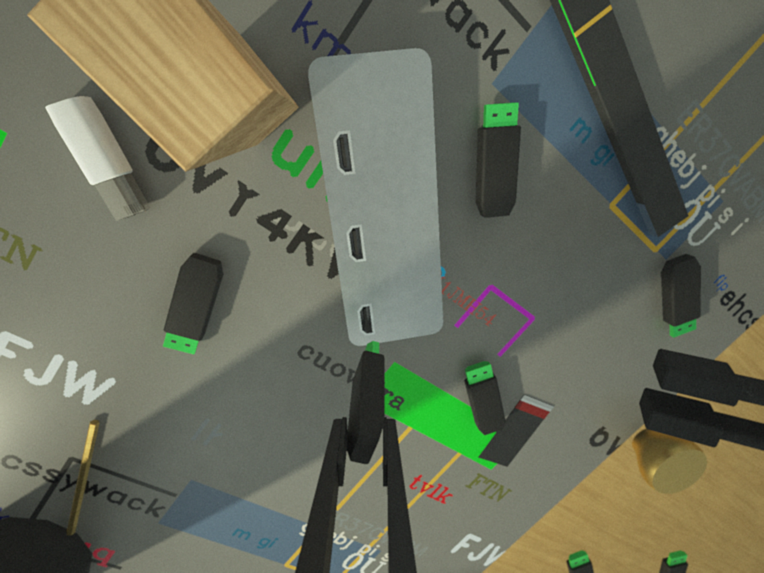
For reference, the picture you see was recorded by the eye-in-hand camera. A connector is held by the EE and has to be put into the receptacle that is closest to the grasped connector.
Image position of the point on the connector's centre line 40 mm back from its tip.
(365, 430)
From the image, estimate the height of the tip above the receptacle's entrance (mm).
27 mm
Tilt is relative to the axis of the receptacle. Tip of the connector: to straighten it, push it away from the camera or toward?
Away
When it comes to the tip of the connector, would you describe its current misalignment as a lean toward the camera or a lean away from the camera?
Toward
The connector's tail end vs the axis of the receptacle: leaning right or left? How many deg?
Left, 9 degrees
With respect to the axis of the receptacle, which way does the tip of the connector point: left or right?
Right
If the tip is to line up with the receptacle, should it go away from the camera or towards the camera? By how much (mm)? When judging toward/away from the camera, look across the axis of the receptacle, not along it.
Towards, 1 mm
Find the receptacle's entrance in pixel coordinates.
(366, 320)
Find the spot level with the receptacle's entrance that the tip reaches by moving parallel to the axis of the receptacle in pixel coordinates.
(362, 323)
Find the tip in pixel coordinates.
(369, 354)
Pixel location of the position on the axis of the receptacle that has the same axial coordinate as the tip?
(373, 350)
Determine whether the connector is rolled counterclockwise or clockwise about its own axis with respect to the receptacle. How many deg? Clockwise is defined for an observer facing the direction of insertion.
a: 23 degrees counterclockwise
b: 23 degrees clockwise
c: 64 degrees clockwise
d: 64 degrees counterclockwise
b
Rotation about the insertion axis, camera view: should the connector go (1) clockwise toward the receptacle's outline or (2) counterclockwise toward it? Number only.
2
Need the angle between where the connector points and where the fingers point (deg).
0 degrees
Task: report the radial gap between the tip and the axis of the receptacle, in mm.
2 mm
